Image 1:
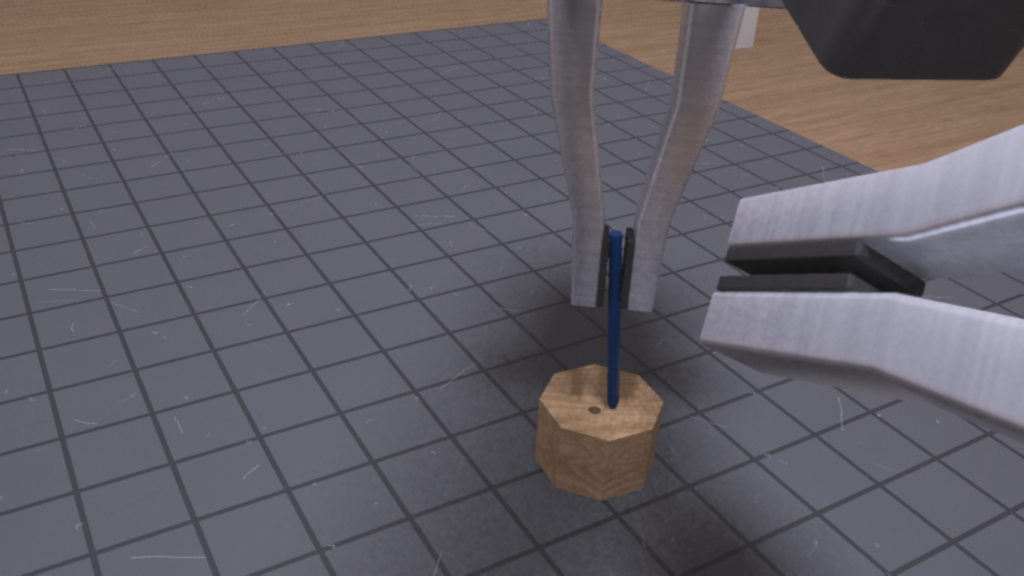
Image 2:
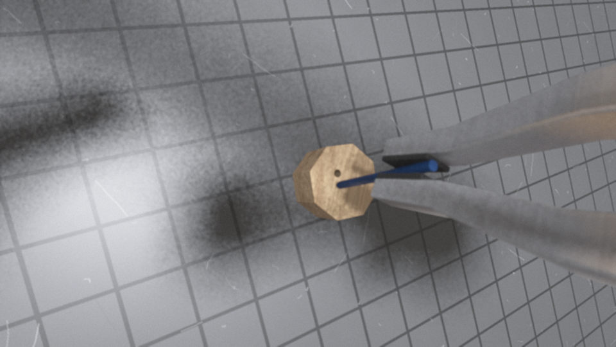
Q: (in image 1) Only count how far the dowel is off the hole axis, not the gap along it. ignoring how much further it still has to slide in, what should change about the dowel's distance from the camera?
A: make it closer
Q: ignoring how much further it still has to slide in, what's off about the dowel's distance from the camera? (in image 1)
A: it's too far
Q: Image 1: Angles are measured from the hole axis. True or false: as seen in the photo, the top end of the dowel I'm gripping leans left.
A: True
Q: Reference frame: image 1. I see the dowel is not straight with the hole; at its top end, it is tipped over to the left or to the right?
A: It is tipped to the left.
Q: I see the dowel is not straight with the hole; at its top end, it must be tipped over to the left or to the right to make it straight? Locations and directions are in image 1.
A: It must be tipped to the right.
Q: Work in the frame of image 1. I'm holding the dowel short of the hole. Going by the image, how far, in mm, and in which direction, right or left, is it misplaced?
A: 6 mm, right
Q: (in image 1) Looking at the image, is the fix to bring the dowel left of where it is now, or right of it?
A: The fix is to bring it left.
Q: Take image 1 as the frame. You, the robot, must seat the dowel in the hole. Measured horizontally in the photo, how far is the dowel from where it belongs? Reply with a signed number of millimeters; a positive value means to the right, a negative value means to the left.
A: +6 mm
